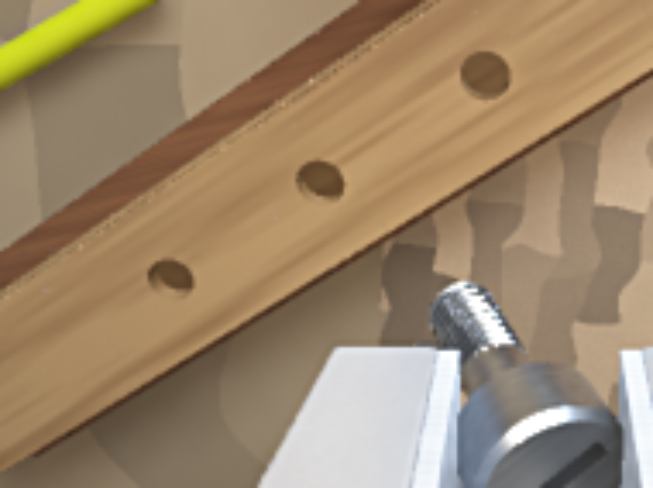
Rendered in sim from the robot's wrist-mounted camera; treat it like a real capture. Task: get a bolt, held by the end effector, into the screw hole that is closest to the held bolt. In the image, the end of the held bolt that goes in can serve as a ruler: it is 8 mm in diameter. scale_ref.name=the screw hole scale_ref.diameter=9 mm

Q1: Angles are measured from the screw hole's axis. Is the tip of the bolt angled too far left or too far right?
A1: Too far left

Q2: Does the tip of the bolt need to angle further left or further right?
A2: Further right

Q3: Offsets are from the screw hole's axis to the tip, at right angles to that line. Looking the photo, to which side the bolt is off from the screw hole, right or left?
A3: Right

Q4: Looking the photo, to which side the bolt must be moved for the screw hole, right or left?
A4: Left

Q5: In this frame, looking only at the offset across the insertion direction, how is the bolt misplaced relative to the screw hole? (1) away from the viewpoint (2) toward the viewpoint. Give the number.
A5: 1

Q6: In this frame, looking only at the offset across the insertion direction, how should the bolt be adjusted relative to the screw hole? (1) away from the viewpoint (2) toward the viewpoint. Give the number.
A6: 2
